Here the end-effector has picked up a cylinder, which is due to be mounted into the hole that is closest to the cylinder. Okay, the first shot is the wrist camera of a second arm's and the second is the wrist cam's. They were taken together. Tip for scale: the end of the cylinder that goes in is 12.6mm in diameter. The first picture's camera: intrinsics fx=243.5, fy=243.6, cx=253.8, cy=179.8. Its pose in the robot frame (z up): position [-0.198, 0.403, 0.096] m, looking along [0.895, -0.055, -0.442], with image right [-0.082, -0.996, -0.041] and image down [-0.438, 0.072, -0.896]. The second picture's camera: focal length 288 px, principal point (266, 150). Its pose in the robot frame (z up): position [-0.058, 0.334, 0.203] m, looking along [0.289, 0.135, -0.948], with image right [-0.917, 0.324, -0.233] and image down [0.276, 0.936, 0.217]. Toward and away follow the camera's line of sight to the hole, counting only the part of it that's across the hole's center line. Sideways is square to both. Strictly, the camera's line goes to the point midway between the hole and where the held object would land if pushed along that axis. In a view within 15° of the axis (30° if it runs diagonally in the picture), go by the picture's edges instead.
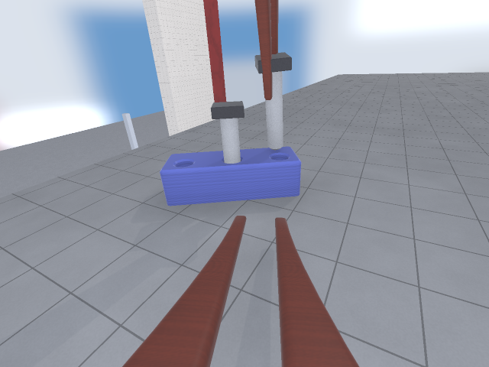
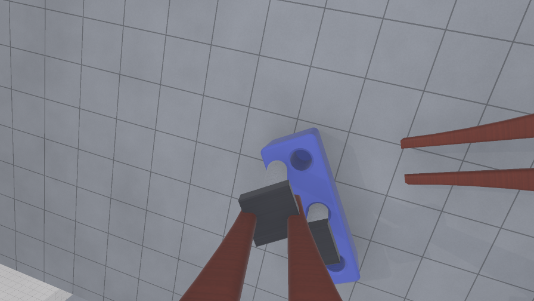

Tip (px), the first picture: (275, 147)
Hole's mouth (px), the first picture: (279, 156)
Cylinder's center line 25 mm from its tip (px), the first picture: (274, 118)
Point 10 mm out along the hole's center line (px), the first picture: (279, 143)
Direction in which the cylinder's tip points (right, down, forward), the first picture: [0.08, 0.81, 0.58]
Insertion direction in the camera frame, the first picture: [0.04, 0.90, 0.44]
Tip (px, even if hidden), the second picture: (277, 169)
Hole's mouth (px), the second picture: (300, 160)
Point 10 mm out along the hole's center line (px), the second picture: (298, 165)
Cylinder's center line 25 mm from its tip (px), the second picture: (275, 182)
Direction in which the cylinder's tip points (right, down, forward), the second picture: [0.06, -0.22, 0.97]
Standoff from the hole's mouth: 2.0 mm
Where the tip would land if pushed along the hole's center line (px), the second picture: (277, 168)
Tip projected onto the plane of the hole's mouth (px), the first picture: (275, 149)
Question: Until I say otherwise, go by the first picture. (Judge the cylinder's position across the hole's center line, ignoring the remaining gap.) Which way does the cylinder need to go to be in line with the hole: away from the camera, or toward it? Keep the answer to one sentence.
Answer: It needs to go toward the camera.
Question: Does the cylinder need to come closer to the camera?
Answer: Yes.
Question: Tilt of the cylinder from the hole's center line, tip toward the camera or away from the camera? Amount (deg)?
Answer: 10° away
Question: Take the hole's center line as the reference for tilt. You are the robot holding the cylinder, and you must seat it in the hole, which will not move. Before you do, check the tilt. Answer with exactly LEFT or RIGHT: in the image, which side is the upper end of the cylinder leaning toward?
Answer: LEFT
